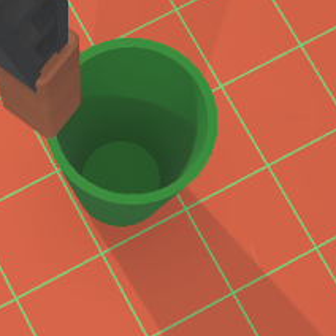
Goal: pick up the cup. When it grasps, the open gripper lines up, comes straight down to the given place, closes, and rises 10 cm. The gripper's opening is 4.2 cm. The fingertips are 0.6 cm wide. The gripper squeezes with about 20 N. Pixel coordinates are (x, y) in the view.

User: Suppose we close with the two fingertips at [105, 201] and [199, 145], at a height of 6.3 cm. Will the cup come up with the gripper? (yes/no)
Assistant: no
